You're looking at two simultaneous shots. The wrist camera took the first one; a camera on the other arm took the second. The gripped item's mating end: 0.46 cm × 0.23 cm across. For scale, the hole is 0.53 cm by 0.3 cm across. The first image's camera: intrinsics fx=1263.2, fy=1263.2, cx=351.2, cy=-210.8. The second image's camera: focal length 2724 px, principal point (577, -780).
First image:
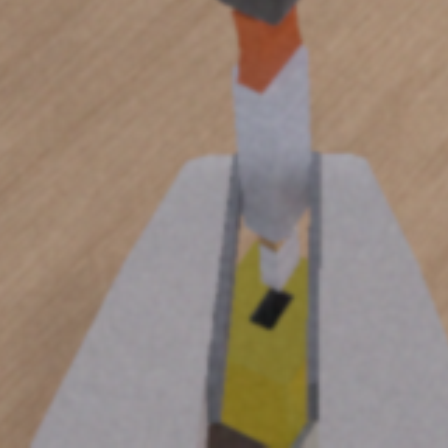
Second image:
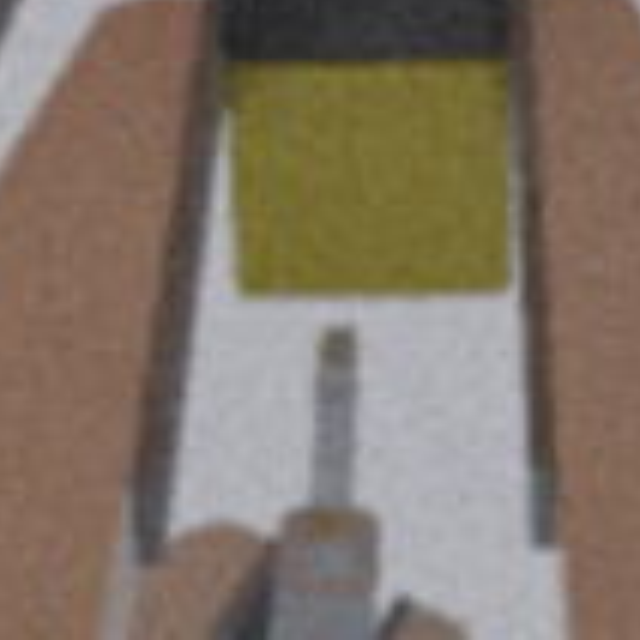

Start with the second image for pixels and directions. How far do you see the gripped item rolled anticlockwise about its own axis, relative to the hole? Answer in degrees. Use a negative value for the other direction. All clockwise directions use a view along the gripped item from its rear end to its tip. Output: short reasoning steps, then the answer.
Across its tip, its midline runs from (321, 347) to (355, 347)
Matched to the hole, that would run from (321, 346) to (355, 348)
So it's rolled about 2° clockwise
=> -2
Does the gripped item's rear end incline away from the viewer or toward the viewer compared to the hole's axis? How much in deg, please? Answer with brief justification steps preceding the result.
Tip at (338, 347)
10 mm back along its center line: (330, 510)
If it were straight, that would be at (344, 500)
The difference has a component of 9.6 px toward the viewer
At about 13.2 px/mm, that's 9.6 / 13.2 = 0.7 mm
Its rear end leans asin(0.7 / 10) = 4° that way, so its tip points away from the viewer
=> Toward, 4°
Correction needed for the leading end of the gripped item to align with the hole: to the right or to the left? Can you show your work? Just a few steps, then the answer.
Tip at (338, 347), hole at (381, 197)
Gap along the axis ≈ 8.6 mm
Pushed straight in, it lands at (332, 210)
Its miss has a component of 49.6 px to the left
Scale that way ≈ 18.76 px/mm
Offset = 49.6 / 18.76 = 2.6 mm
=> Right
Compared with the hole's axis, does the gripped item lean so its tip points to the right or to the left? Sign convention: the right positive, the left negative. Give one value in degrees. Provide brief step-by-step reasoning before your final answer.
Tip at (338, 347)
10 mm back along its center line: (330, 510)
If it were straight, that would be at (344, 500)
The difference has a component of 14.6 px to the left
At about 18.25 px/mm, that's 14.6 / 18.25 = 0.8 mm
Its rear end leans asin(0.8 / 10) = 5° that way, so its tip points to the right
=> +5
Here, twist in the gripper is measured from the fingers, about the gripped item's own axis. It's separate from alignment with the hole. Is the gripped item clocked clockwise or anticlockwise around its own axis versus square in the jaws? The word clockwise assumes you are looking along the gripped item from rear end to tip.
Clockwise
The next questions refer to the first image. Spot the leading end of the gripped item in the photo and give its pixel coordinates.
(281, 275)
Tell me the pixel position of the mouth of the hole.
(271, 308)
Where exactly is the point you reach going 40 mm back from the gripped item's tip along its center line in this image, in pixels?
(268, 39)
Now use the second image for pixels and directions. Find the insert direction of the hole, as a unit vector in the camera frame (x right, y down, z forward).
[-0.01, -0.96, -0.28]
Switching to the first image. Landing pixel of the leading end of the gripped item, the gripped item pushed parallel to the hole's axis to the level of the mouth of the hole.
(284, 323)
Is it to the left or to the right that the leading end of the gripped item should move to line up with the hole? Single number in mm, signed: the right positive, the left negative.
-1.5
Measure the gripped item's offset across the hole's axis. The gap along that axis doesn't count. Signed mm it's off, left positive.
-1.5 mm
